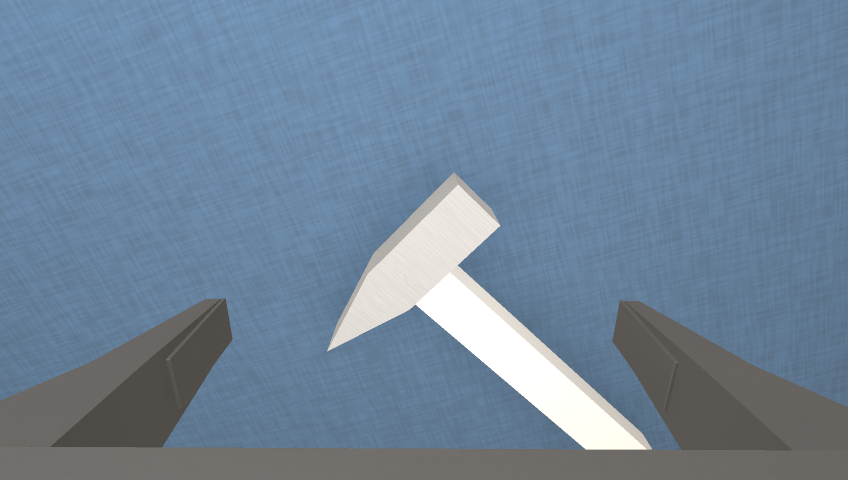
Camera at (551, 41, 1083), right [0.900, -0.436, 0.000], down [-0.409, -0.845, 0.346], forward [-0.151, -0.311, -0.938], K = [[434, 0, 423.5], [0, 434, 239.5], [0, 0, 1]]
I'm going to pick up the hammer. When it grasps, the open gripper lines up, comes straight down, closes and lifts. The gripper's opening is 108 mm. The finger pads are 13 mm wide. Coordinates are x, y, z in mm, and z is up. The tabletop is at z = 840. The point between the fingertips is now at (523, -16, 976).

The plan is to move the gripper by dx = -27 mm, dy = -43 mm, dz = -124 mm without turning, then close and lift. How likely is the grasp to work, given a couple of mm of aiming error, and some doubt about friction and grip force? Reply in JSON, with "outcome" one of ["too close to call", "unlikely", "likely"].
{"outcome": "unlikely"}

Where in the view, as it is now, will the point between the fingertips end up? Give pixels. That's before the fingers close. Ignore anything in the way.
(413, 286)
